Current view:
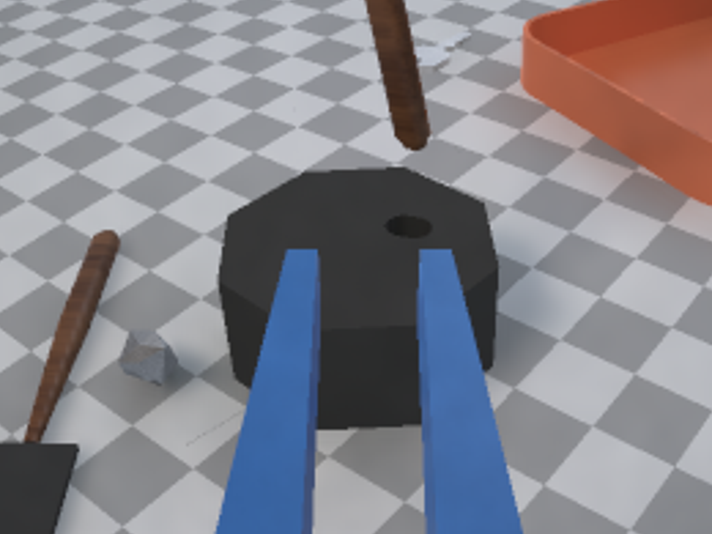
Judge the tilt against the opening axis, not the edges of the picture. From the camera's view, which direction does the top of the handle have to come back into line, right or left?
Right

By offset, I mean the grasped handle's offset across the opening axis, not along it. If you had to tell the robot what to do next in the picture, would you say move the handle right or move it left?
I'd say move it left.

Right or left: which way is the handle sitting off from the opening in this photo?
right
